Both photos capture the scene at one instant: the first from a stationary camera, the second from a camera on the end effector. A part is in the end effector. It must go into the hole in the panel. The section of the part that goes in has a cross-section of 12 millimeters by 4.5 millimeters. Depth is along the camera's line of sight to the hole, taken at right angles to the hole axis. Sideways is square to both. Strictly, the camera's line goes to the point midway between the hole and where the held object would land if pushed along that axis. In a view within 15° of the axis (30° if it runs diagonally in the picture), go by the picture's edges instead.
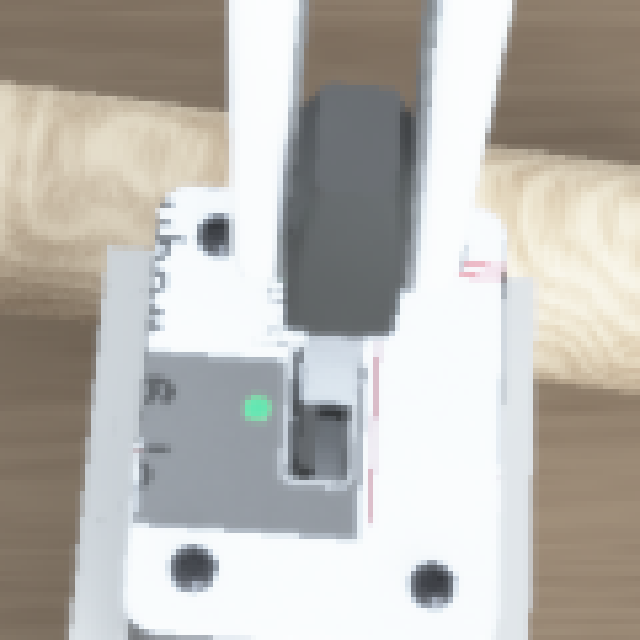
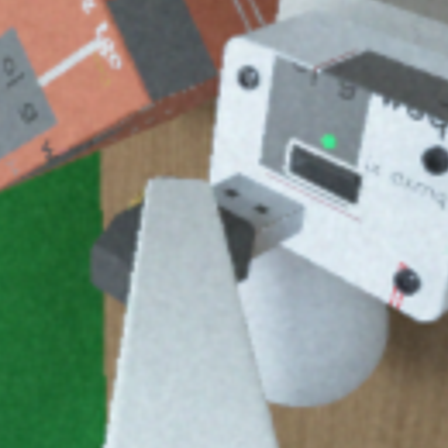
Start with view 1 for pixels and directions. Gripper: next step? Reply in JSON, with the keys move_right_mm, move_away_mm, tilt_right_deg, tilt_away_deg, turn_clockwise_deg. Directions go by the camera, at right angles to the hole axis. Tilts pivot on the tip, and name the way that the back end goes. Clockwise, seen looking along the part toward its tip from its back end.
{"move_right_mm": -0.1, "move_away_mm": 0.0, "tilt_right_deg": 0, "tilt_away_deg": 0, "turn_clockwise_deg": 0}
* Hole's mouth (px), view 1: (320,414)
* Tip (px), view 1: (331,341)
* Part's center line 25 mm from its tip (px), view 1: (353,174)
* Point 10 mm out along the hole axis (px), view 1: (328,354)
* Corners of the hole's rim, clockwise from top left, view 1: (293,347), (354,351), (347,482), (285,478)
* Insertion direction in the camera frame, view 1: [-0.10, 0.57, 0.81]
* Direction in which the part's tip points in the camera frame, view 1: [-0.10, 0.57, 0.81]
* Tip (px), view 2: (270,201)
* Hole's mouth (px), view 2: (324,173)
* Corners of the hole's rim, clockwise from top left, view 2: (292,141), (363,175), (357,206), (287,171)
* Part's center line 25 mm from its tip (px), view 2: (145,265)
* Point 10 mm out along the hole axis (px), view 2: (280,195)
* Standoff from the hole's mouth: 12.2 mm
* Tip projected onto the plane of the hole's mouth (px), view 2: (323,174)
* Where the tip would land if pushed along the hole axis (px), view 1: (321,414)

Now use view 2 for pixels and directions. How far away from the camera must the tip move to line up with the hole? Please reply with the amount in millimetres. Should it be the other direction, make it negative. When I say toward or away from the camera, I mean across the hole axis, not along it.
-0.1
